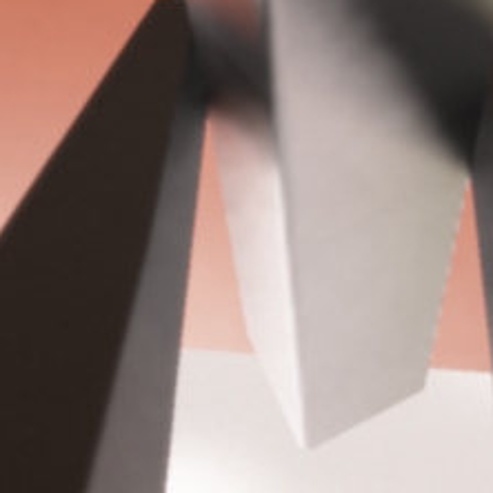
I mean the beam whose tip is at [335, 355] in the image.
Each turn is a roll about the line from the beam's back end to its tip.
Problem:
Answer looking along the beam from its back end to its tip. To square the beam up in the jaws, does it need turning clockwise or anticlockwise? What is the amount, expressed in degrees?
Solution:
Clockwise, 26.9°

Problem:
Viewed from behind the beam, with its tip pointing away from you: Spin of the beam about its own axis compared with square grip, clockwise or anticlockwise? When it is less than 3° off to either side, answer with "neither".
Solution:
Anticlockwise

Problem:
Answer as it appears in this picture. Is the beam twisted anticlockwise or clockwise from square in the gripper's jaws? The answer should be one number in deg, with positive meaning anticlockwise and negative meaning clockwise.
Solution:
26.9
